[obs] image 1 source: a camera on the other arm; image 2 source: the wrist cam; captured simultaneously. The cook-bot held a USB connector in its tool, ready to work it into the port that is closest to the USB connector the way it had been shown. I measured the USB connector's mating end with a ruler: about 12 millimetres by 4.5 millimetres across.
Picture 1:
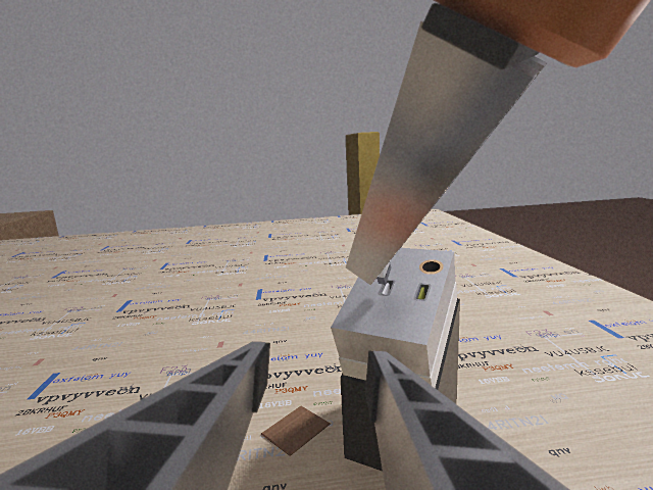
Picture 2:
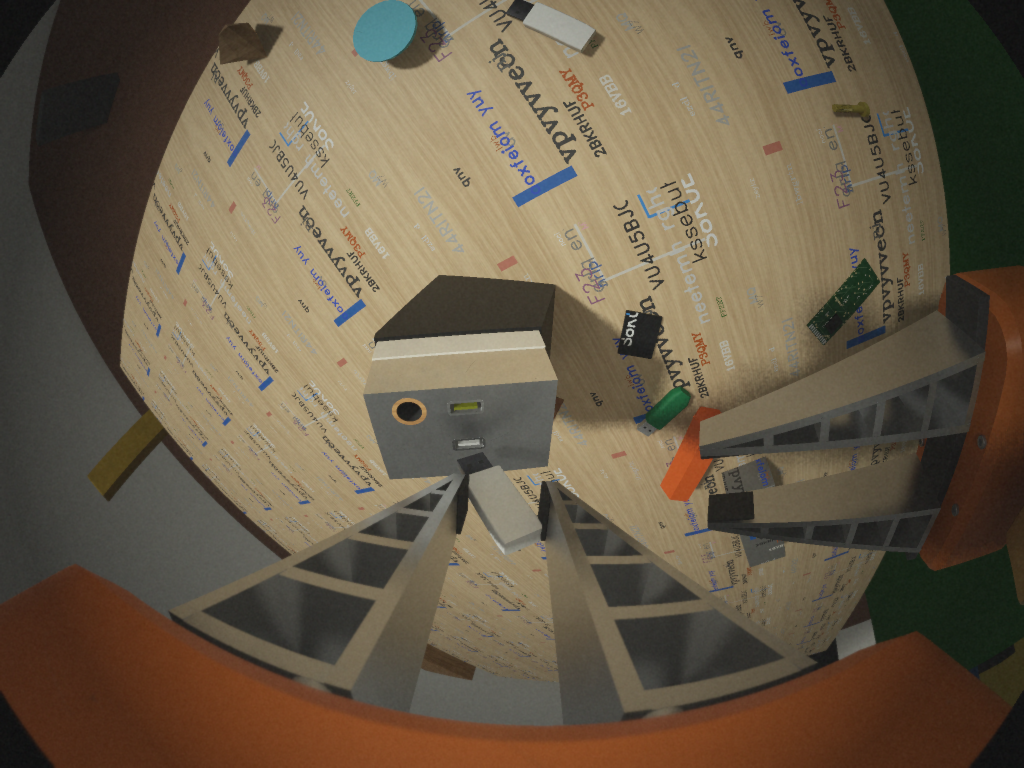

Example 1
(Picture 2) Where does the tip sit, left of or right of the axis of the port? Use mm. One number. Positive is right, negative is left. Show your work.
Tip at (470, 459), port at (468, 444)
Gap along the axis ≈ 9.1 mm
Pushed straight in, it lands at (468, 444)
Its miss has a component of 0.2 px left
Scale that way ≈ 2.26 px/mm
Offset = 0.2 / 2.26 = 0.1 mm
Answer: -0.1

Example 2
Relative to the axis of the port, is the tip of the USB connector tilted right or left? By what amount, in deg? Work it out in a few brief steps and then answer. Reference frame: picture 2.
Tip at (470, 459)
30 mm back along its center line: (501, 508)
If it were straight, that would be at (475, 518)
The difference has a component of 27.3 px right
At about 2.7 px/mm, that's 27.3 / 2.7 = 10.1 mm
Its tail end leans asin(10.1 / 30) = 20° that way, so its tip points left
Answer: Left, 20°

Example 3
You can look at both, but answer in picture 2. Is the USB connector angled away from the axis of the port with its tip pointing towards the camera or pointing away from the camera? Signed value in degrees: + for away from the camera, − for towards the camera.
5
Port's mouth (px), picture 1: (386, 287)
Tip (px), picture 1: (384, 275)
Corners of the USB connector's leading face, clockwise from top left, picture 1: (384, 266), (391, 267), (385, 285), (378, 283)
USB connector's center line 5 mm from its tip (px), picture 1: (383, 271)
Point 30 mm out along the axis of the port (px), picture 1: (379, 246)
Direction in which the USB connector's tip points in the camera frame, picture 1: [0.27, 0.56, 0.78]
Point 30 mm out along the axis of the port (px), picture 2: (473, 499)
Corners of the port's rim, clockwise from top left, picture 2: (454, 441), (482, 439), (483, 447), (455, 449)
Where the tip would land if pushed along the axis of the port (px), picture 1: (386, 287)
